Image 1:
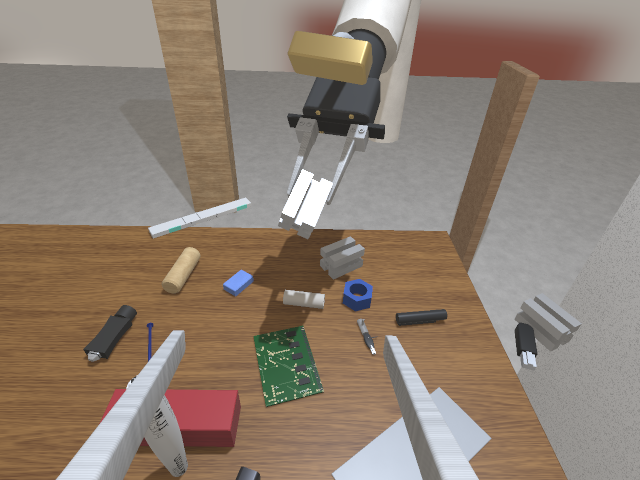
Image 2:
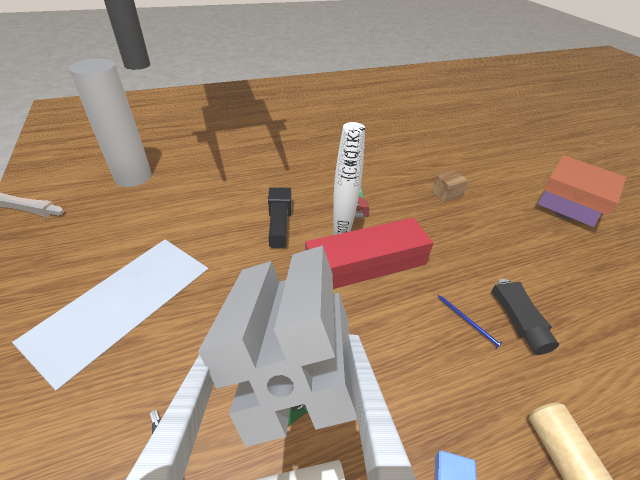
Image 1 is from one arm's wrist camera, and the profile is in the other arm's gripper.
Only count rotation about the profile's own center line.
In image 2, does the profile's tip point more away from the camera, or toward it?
Away

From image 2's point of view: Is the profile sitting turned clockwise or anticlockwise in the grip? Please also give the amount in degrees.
21° anticlockwise

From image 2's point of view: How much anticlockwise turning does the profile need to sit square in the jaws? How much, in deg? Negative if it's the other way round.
-21

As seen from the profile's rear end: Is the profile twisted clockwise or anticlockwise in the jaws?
Anticlockwise
